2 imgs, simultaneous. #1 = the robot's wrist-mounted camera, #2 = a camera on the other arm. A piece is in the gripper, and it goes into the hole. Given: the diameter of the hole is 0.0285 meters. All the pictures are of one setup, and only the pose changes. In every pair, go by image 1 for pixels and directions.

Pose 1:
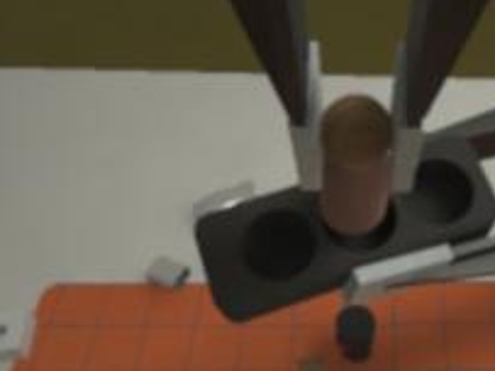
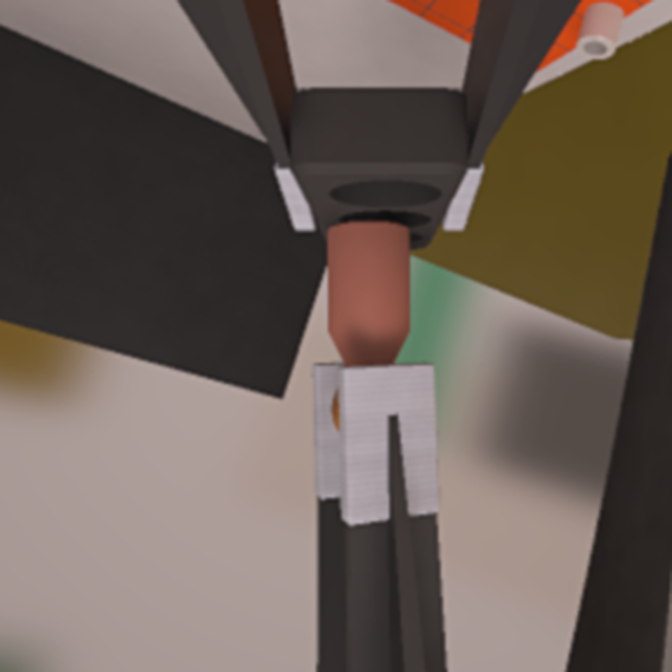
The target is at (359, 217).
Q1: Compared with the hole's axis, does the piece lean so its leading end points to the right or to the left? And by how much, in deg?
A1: 1° left
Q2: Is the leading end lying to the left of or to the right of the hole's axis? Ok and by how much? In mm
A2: 3 mm left
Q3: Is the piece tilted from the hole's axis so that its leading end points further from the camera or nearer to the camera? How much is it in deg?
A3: 0°

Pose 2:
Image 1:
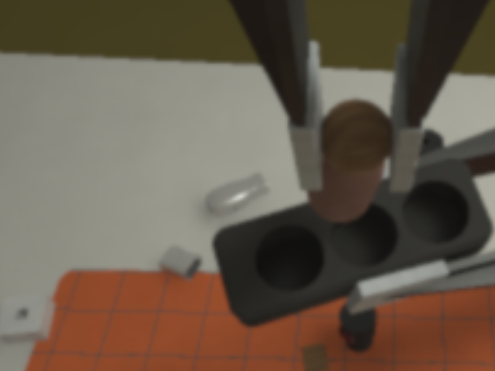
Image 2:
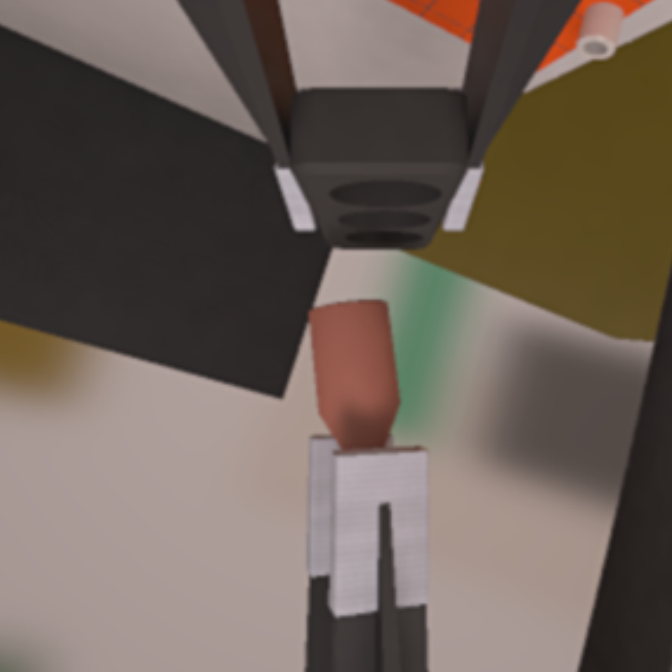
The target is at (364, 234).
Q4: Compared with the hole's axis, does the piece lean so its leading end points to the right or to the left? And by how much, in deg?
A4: 7° left
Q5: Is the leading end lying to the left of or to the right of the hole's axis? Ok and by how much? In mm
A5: 10 mm left
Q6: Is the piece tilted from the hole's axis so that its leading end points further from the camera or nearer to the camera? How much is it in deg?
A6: 5° further

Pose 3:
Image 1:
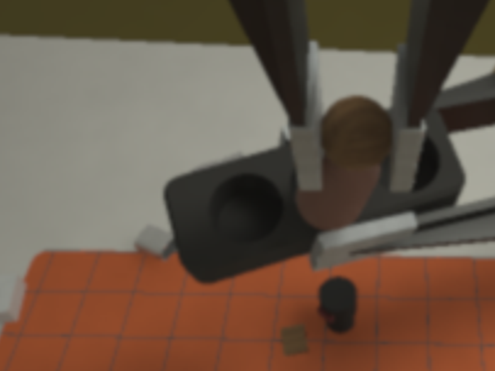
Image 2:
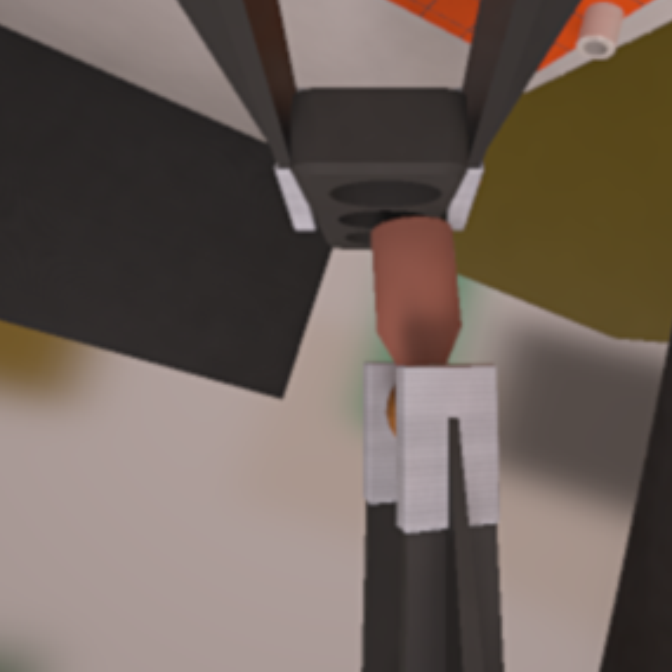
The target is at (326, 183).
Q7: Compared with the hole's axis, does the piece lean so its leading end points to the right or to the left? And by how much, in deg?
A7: 11° left
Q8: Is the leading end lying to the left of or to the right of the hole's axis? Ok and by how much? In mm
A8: 1 mm right
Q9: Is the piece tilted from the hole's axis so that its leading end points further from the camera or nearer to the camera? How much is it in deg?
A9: 1° further

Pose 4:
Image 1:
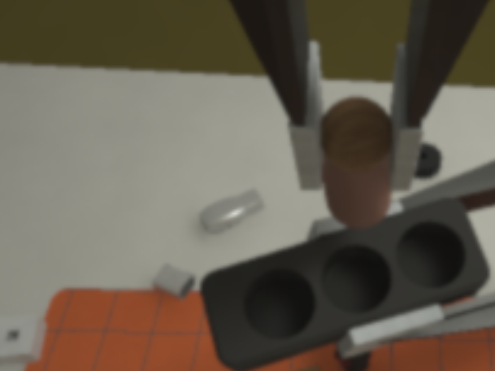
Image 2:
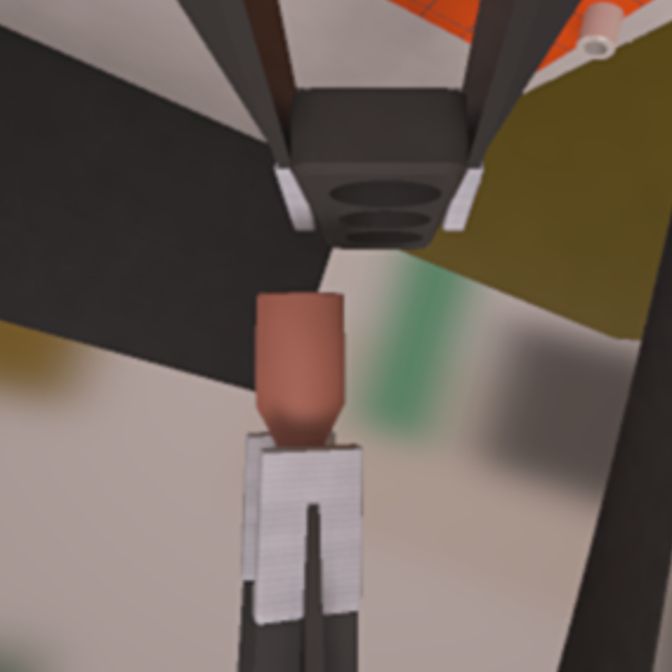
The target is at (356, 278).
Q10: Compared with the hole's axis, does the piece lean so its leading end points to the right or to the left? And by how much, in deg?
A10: 1° right
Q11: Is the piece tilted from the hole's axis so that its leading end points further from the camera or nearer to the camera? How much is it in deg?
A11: 1° further
